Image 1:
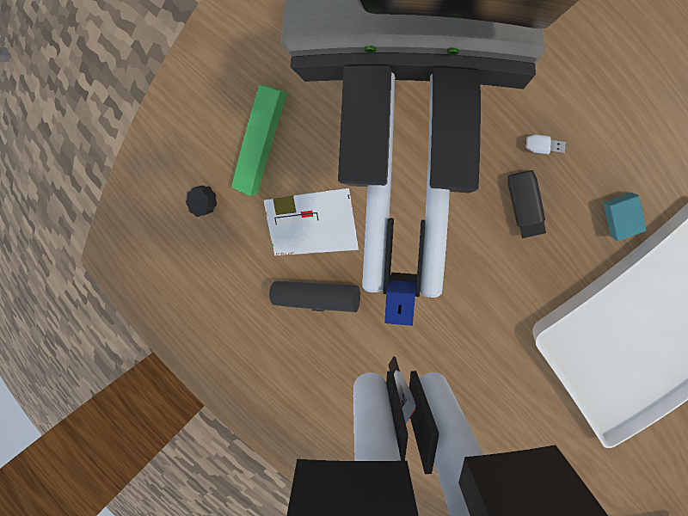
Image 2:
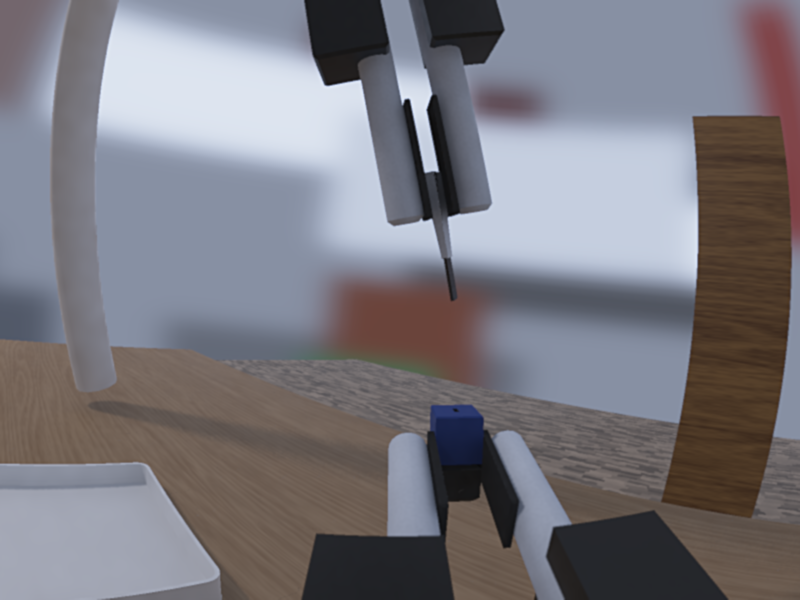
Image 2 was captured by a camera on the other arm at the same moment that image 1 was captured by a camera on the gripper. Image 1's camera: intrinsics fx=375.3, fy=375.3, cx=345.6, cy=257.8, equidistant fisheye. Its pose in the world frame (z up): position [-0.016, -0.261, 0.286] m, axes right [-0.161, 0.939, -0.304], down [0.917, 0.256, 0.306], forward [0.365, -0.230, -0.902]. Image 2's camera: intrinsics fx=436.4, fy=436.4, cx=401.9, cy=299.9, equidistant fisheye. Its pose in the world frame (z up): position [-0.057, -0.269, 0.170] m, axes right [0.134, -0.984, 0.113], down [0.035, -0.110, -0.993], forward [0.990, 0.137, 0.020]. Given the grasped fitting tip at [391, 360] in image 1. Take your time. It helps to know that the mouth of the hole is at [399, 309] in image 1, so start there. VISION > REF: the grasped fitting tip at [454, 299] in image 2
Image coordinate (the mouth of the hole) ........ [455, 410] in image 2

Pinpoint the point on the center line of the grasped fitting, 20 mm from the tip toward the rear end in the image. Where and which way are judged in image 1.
[398, 387]
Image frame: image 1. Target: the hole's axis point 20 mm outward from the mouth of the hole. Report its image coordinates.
[395, 333]
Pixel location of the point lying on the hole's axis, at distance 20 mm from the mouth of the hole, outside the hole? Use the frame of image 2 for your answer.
[457, 335]
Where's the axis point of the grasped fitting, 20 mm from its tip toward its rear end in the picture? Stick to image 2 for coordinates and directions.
[441, 227]
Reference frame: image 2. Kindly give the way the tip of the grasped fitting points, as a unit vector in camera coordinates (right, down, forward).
[0.18, 0.97, 0.14]
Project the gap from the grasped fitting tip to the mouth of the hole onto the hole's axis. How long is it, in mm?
29 mm
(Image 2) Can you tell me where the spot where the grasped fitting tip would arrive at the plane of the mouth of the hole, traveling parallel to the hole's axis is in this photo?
[452, 405]
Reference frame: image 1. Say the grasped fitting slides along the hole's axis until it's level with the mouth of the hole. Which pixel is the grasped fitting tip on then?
[398, 321]
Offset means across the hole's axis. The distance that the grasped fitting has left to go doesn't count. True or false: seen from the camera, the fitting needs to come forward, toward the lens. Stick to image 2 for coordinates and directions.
True
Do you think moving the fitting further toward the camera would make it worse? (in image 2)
No
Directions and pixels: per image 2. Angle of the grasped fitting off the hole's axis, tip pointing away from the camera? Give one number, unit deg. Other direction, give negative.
11.7
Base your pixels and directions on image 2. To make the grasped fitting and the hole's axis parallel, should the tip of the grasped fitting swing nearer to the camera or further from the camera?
nearer
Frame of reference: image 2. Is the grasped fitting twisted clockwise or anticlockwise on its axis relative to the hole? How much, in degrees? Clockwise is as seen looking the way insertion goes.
Hard to tell from this view: somewhere between 35.0° clockwise and 7.0° clockwise. I'd look again from closer, or from another side.
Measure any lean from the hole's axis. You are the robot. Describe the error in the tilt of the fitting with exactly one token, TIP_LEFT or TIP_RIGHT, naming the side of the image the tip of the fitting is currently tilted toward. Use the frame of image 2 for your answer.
TIP_RIGHT
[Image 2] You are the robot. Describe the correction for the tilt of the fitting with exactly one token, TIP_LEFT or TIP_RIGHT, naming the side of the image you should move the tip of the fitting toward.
TIP_LEFT
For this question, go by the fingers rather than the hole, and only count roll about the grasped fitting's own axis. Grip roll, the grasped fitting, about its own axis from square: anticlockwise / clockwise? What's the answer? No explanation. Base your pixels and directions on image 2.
clockwise
